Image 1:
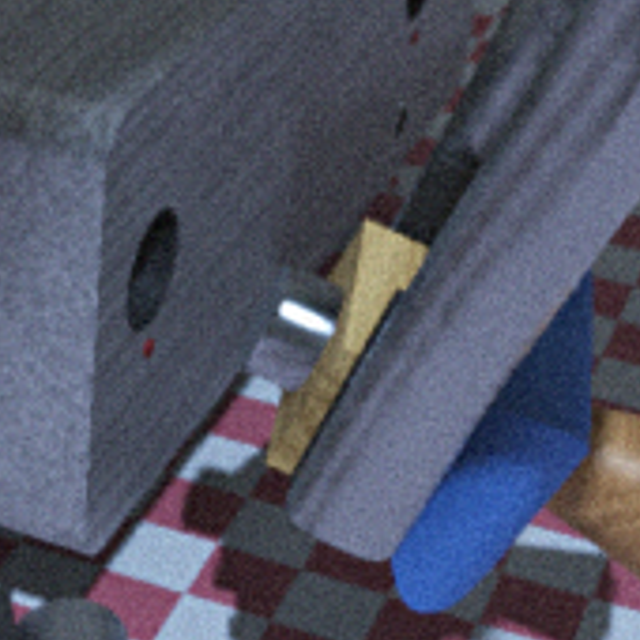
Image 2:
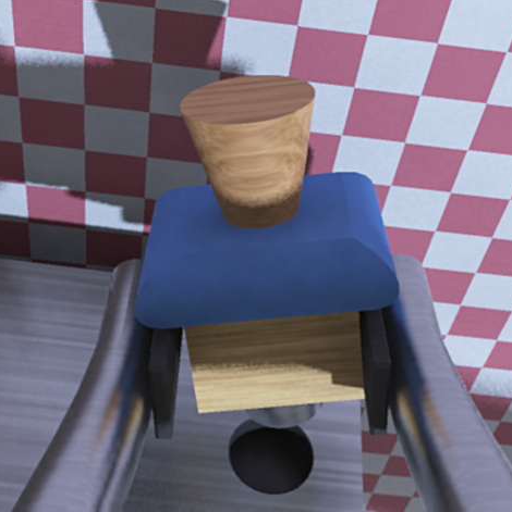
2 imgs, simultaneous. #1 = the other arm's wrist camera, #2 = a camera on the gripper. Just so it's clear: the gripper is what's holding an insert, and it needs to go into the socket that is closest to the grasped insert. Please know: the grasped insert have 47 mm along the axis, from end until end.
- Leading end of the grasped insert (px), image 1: [263, 315]
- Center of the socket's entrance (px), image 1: [153, 270]
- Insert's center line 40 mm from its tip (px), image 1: [617, 479]
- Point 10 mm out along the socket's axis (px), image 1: [244, 295]
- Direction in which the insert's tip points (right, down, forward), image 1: [-0.91, -0.41, -0.04]
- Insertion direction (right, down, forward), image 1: [-0.88, -0.28, 0.39]
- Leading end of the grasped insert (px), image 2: [284, 402]
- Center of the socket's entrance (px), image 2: [271, 453]
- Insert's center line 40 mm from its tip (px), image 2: [253, 149]
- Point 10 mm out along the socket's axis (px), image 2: [281, 420]
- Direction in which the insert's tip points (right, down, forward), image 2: [0.11, 0.90, 0.43]
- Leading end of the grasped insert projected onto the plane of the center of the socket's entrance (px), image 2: [270, 442]
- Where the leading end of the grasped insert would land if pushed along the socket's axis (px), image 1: [152, 285]
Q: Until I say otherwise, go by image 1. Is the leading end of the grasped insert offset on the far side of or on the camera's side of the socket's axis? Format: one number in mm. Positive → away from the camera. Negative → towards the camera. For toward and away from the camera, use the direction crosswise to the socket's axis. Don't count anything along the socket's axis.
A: 1.1
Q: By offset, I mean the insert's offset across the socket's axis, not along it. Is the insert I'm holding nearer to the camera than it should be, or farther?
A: It's farther than it should be.
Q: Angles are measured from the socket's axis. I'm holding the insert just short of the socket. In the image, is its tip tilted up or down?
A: Up
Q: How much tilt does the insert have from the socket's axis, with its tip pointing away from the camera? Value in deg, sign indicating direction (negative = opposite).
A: -24.5
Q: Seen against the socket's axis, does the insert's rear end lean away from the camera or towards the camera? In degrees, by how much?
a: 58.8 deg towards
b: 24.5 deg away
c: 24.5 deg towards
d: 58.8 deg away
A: b
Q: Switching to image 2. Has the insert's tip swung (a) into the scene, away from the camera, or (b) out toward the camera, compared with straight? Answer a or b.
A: b
